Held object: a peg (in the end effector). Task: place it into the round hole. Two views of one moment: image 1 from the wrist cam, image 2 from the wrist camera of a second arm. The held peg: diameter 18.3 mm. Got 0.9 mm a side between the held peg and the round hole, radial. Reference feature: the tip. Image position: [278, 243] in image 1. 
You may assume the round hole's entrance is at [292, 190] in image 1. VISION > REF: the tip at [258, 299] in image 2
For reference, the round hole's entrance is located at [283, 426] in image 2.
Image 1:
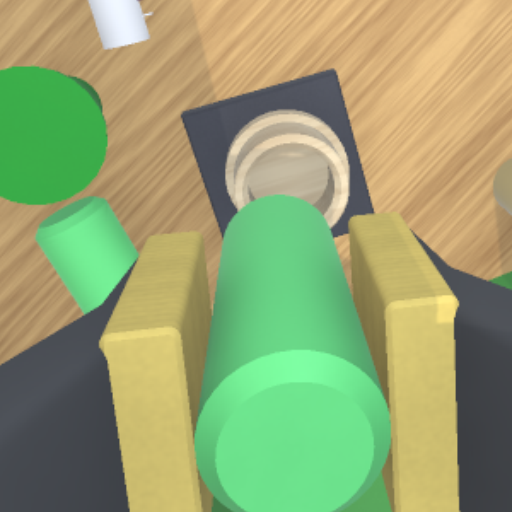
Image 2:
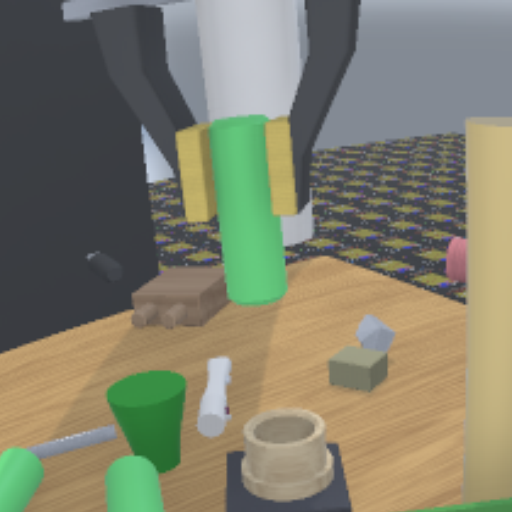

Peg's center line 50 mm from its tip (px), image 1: [292, 412]
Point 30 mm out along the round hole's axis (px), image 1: [305, 238]
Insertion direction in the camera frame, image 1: [-0.17, -0.25, 0.95]
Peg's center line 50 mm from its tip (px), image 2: [241, 138]
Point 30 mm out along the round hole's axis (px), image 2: [276, 341]
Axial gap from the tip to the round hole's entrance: 42 mm
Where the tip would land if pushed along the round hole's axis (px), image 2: [269, 419]
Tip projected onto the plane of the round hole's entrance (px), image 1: [266, 174]
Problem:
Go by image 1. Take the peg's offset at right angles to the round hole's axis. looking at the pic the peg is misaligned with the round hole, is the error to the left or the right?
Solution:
to the left
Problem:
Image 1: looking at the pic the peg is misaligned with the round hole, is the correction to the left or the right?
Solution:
to the right
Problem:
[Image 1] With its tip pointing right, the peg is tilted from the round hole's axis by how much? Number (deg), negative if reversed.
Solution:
1
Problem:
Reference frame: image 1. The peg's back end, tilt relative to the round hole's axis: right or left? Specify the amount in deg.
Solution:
Left, 1°
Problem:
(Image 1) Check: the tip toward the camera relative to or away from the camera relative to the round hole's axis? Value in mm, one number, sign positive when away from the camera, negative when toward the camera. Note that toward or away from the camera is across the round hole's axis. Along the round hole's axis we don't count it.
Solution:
-5
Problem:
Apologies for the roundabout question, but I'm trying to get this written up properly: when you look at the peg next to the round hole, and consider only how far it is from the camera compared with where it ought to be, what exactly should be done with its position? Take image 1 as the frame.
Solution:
Move it farther from the camera
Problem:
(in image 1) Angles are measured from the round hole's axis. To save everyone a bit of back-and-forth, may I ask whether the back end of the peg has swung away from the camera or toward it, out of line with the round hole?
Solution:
Toward
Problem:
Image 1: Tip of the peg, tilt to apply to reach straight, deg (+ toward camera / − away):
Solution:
3°
